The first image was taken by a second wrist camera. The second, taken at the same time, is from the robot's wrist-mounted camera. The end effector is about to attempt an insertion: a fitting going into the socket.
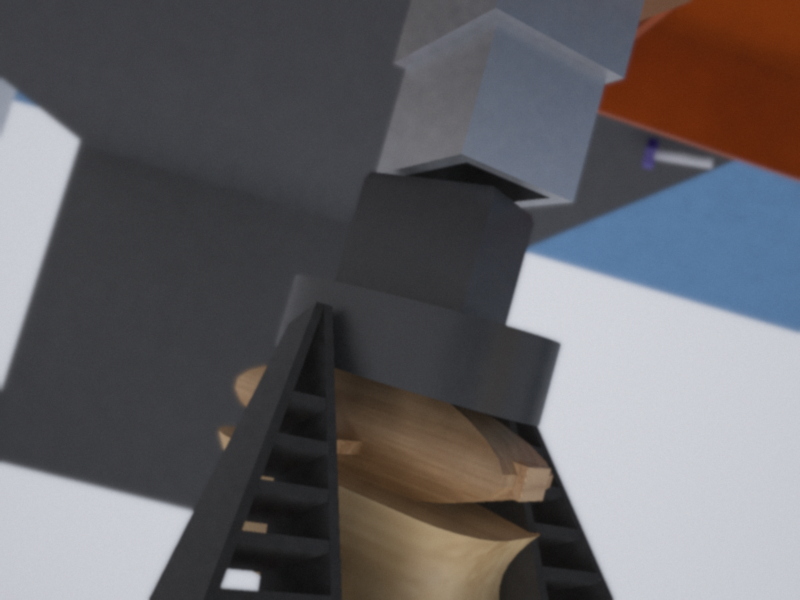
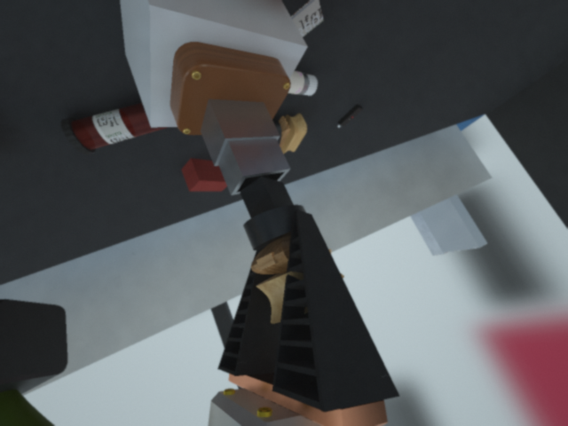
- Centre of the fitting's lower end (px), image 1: (450,193)
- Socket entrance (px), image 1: (467,187)
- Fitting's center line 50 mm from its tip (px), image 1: (373,469)
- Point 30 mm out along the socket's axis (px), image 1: (422,351)
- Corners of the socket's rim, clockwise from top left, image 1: (393,177), (466,162), (550,198), (467,207)
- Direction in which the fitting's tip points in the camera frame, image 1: [0.27, -0.96, 0.06]
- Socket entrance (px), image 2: (260,182)
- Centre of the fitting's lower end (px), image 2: (262,186)
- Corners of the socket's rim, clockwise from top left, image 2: (245,178), (285,171), (273,185), (236,192)
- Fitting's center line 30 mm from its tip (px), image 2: (282,230)
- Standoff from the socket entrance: 1.8 mm
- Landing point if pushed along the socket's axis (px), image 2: (261,183)
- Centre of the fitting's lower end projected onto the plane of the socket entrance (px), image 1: (453,183)

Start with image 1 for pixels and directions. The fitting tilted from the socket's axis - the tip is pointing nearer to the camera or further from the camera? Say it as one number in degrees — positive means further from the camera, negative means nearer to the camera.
-1

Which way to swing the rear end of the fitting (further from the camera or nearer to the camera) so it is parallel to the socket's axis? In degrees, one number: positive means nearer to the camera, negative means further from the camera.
+1

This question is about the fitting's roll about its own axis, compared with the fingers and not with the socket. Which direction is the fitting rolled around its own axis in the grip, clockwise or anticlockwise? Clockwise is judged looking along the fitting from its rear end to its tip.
Clockwise

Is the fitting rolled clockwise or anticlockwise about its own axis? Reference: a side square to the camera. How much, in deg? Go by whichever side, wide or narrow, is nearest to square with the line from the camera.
Anticlockwise, 33°

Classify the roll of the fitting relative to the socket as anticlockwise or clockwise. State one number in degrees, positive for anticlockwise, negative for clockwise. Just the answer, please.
-30

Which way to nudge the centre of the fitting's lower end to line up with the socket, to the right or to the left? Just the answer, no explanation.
Right
